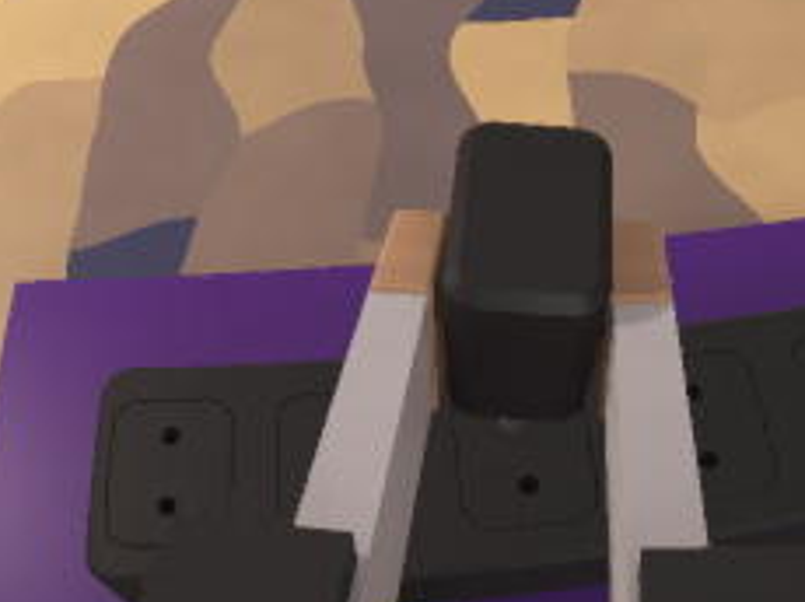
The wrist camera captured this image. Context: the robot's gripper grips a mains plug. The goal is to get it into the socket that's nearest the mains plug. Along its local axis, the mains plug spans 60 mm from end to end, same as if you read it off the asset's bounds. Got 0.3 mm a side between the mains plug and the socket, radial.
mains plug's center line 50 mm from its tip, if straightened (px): (511, 226)
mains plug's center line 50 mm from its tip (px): (528, 240)
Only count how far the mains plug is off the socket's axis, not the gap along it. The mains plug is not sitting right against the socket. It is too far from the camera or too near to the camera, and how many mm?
Too near to the camera, by 6.3 mm.
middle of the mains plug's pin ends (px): (514, 378)
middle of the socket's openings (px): (523, 449)
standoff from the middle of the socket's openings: 48.7 mm
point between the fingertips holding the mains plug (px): (525, 277)
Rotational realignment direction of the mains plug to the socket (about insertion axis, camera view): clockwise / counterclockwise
counterclockwise
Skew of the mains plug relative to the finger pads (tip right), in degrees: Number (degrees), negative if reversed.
-3
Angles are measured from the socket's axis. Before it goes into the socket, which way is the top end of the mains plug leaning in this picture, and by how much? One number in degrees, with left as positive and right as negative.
-3°
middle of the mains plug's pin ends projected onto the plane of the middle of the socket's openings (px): (517, 472)
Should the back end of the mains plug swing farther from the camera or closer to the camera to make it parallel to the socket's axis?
farther
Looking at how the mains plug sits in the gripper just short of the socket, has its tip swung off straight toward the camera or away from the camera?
Its tip has swung 3° away from the camera.
